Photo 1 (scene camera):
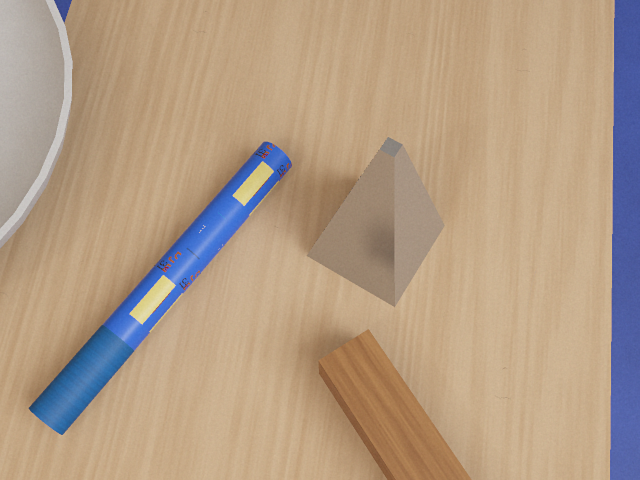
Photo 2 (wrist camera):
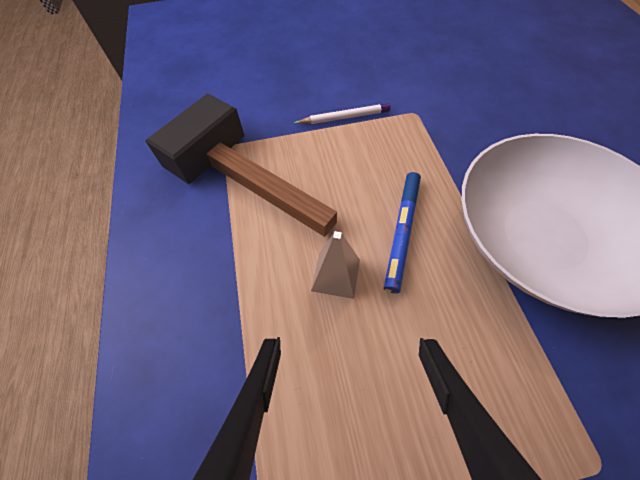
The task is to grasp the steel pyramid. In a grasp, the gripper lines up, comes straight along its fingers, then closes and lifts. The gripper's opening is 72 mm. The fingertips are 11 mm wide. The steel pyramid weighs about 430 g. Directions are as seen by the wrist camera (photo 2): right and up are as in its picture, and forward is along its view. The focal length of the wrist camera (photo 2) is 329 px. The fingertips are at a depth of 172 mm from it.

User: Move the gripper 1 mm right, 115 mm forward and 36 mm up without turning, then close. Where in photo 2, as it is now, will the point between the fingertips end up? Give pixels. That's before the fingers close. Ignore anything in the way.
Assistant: [338, 262]

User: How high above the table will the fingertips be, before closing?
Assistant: 42 mm

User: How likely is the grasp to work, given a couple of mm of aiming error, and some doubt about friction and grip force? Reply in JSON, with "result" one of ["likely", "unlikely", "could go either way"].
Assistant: {"result": "could go either way"}
